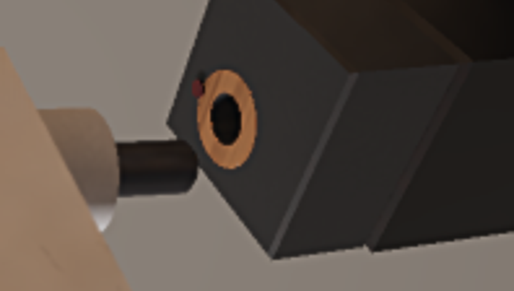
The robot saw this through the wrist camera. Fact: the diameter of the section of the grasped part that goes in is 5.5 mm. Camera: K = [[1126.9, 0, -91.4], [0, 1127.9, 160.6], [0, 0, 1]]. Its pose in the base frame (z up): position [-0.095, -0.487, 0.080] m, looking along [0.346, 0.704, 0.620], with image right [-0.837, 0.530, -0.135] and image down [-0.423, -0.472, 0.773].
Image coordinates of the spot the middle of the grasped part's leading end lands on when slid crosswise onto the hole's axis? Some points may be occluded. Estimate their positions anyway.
(158, 125)
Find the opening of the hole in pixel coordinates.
(226, 119)
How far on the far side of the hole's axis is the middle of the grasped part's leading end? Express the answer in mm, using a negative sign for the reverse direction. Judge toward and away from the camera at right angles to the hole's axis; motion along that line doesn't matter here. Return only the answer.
-4.9
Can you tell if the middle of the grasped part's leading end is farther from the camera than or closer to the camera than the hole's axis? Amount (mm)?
4.9 mm closer
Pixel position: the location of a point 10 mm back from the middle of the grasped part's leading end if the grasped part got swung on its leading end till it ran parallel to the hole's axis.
(100, 175)
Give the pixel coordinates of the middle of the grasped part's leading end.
(188, 166)
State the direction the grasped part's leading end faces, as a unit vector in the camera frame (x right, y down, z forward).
[0.96, -0.04, 0.29]
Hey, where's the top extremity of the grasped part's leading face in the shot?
(187, 147)
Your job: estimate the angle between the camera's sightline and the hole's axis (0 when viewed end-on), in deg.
56
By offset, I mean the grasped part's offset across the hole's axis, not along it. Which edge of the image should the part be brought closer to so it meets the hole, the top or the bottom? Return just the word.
top
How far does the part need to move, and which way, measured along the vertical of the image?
4.5 mm toward the top
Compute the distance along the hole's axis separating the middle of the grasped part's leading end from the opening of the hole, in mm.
8.3
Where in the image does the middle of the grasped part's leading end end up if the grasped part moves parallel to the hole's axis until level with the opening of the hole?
(258, 158)
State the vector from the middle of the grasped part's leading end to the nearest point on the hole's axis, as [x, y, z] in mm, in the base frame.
[5.1, 4.3, -0.1]
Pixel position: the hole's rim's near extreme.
(242, 117)
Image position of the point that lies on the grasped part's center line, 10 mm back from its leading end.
(98, 170)
